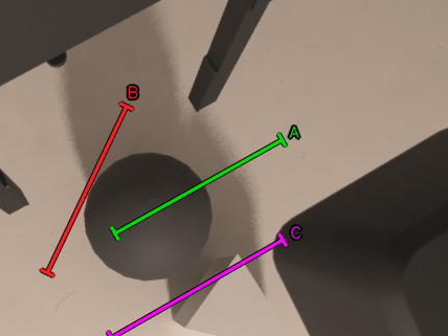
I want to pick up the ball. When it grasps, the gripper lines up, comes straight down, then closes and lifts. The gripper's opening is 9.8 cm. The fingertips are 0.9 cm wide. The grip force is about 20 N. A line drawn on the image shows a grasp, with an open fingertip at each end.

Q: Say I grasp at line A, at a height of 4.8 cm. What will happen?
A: A finger hits the ball on the way in.
